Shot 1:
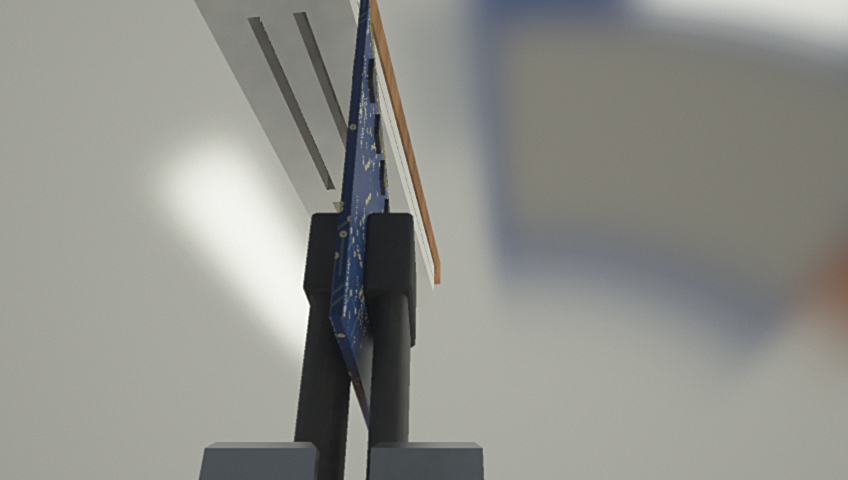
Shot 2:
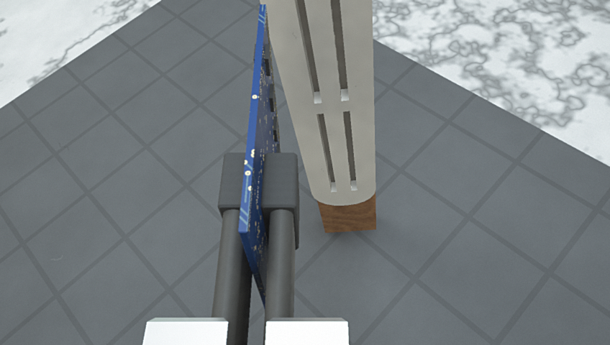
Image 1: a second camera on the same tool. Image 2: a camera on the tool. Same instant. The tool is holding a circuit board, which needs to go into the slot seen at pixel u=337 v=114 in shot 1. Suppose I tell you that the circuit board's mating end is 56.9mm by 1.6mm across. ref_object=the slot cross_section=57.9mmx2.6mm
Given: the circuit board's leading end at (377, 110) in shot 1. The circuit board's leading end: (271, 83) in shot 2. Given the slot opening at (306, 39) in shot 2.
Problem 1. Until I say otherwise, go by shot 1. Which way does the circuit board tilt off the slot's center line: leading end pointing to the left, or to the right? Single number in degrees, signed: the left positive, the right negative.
1
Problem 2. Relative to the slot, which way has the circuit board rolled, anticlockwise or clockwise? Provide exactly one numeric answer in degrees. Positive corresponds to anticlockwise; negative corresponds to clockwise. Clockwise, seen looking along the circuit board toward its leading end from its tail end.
-8
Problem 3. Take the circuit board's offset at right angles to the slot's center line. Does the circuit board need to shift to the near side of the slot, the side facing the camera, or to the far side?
far
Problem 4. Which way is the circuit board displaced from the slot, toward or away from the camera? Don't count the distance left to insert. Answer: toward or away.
toward
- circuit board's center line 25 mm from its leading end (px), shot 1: (371, 204)
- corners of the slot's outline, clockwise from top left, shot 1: (292, 13), (305, 11), (369, 186), (359, 187)
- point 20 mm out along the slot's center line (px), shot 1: (328, 181)
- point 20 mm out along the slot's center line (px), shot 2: (306, 89)
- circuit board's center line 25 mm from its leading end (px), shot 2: (267, 150)
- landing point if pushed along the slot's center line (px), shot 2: (272, 64)
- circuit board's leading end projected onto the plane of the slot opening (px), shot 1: (379, 83)
